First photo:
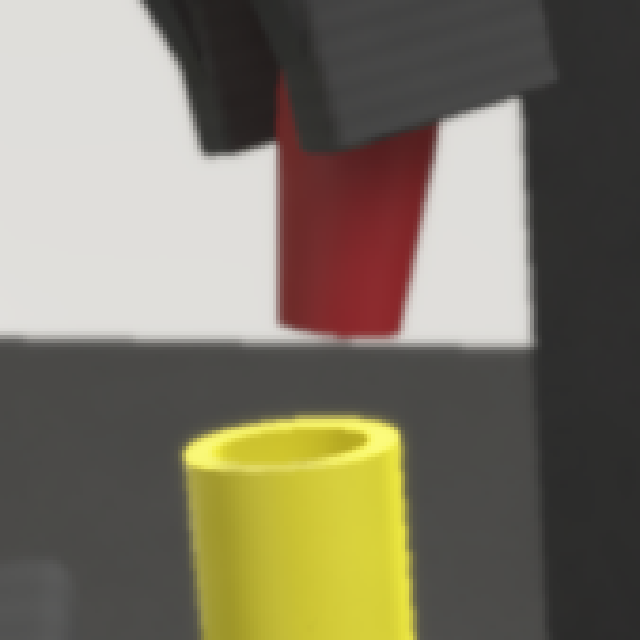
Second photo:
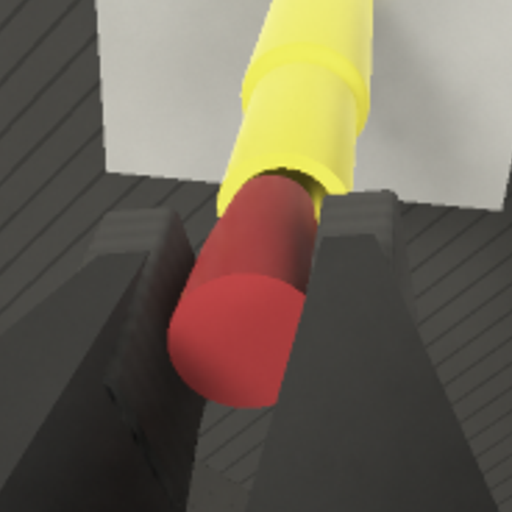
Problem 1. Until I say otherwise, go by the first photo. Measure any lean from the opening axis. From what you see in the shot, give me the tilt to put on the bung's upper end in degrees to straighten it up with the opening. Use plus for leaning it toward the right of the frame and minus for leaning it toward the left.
-10°
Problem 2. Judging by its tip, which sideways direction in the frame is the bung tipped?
Left
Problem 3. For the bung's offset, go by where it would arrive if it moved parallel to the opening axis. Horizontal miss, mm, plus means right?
5.1 mm
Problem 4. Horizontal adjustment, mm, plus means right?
-5.1 mm
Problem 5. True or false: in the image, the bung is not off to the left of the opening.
True
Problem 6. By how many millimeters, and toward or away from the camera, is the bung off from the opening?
1.7 mm away from the camera.
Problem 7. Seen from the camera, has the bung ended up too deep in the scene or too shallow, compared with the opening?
Too deep
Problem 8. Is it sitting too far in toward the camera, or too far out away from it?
Too far out away from it
